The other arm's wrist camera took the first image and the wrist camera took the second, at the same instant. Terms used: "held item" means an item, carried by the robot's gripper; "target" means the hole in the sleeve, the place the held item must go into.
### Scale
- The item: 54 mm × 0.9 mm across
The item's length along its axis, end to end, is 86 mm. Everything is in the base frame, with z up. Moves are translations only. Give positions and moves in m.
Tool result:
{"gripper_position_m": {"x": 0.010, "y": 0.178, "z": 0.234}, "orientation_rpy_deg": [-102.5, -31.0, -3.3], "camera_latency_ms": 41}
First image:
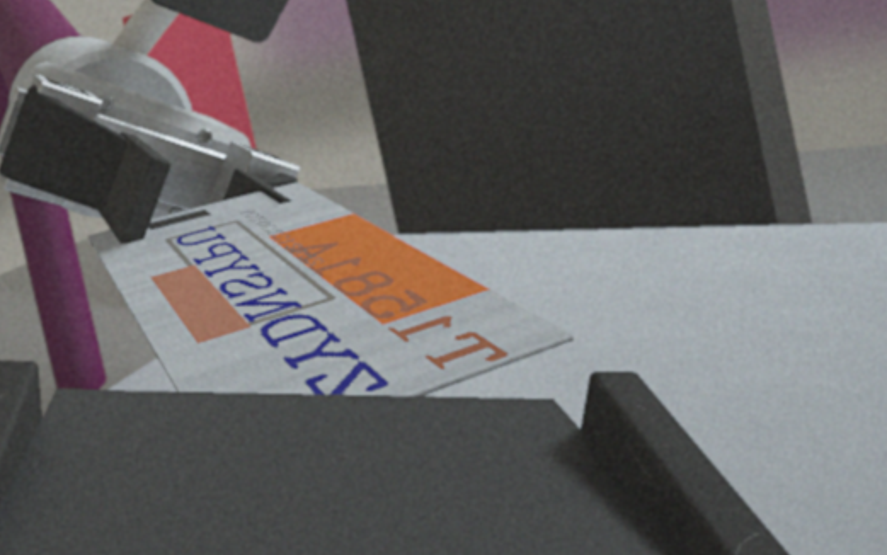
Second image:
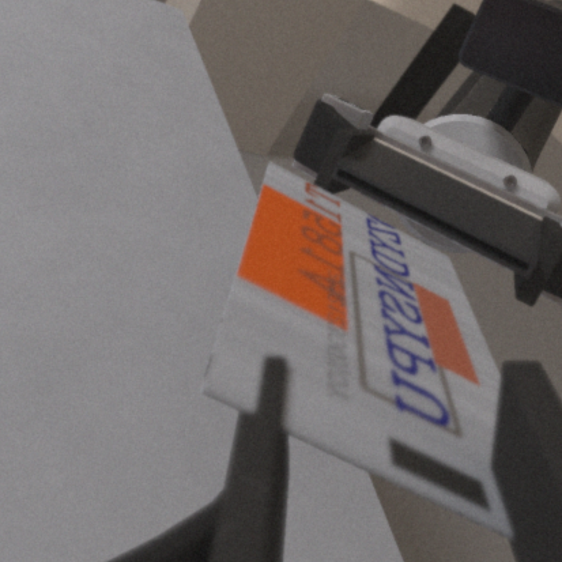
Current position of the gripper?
{"x": 0.010, "y": 0.178, "z": 0.234}
